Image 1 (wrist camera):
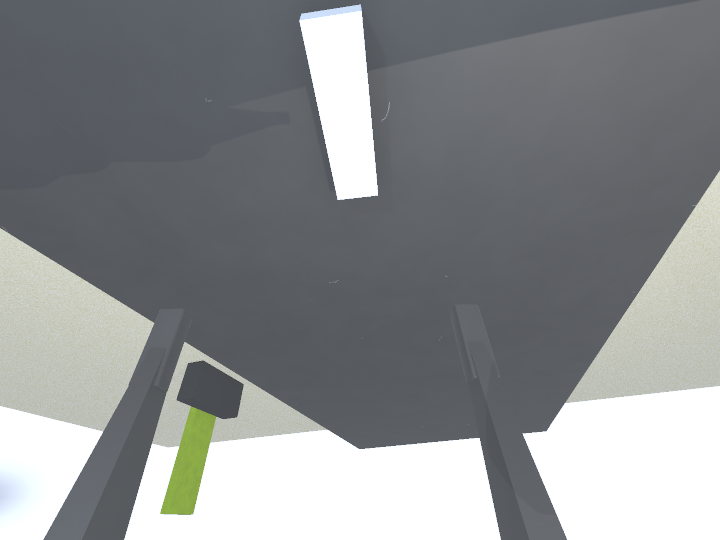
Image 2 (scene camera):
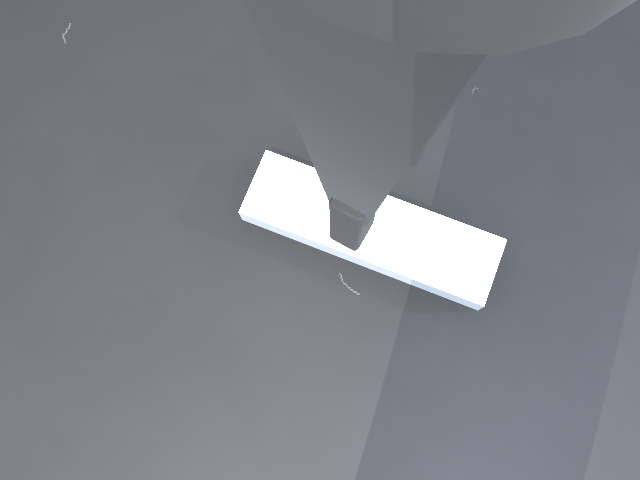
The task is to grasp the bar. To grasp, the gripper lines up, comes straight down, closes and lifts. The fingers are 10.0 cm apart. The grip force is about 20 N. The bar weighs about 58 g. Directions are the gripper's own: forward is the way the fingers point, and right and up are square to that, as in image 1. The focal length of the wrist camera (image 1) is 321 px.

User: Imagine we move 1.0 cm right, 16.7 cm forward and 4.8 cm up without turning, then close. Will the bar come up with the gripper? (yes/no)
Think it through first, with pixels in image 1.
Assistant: Open fingertips: (259, 27) and (427, 30)
Their height above the table: 0.7 cm
Way in: clear.
The fingers overlap it by 0.7 cm from their tips.
Width at the pads: 3.5 cm
Once gripped, the pads press on it about 5° from head-on.
Weight: about 58 g
Center of mass: (347, 121), 5.6 cm horizontally from the middle of where it's gripped
The pads can hold that.
Answer: yes

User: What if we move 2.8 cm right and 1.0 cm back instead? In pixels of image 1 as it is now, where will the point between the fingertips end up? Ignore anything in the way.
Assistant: (397, 333)

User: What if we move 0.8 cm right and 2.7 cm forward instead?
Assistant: (344, 258)
